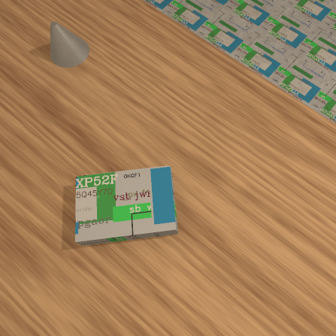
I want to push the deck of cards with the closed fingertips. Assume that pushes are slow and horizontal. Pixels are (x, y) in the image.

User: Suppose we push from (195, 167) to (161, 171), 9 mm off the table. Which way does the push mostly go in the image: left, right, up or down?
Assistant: left

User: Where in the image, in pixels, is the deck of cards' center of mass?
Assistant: (127, 205)

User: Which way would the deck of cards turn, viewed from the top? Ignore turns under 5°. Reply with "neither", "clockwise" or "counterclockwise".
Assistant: counterclockwise
